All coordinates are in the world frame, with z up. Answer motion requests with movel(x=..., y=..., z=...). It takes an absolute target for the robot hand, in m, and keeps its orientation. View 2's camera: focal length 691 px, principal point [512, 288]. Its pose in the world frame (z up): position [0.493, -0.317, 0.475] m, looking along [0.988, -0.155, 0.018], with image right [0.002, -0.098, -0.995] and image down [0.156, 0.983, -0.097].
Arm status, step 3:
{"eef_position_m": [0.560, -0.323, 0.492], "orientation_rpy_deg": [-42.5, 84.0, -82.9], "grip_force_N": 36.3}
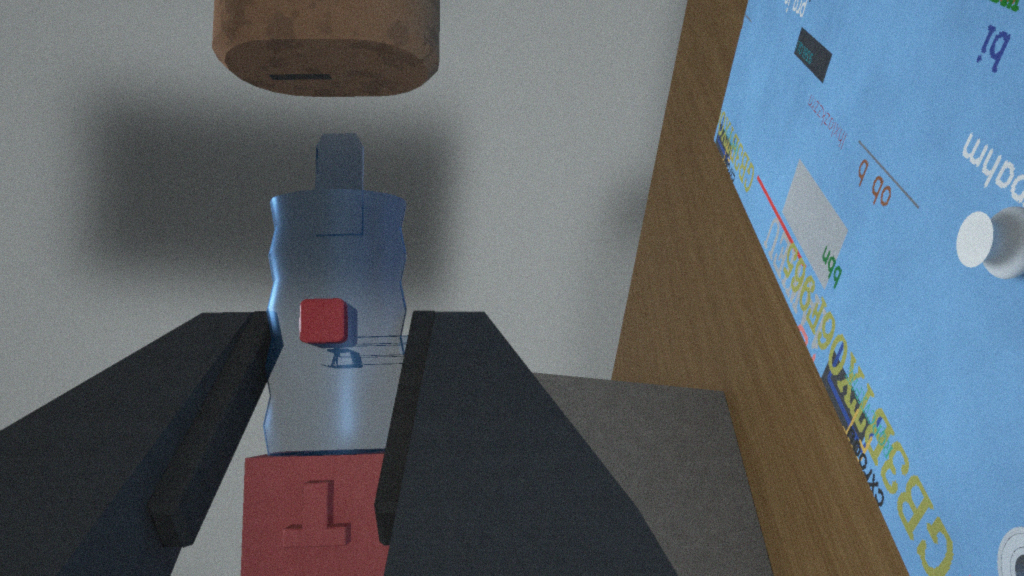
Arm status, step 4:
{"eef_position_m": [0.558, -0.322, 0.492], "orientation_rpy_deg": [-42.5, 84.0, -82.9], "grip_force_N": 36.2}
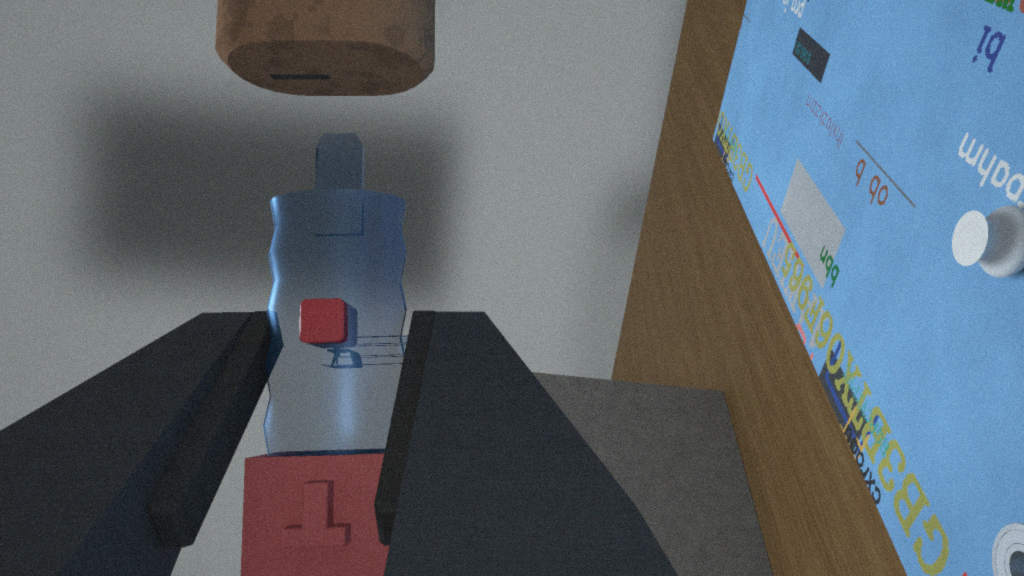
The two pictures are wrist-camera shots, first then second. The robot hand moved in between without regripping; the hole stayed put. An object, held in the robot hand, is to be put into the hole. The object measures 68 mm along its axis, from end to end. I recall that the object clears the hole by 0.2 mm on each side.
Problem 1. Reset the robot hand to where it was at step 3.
movel(x=0.560, y=-0.323, z=0.492)

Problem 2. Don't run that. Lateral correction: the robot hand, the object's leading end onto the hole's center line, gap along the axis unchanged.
movel(x=0.547, y=-0.322, z=0.493)

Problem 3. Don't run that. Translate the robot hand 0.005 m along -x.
movel(x=0.553, y=-0.322, z=0.492)
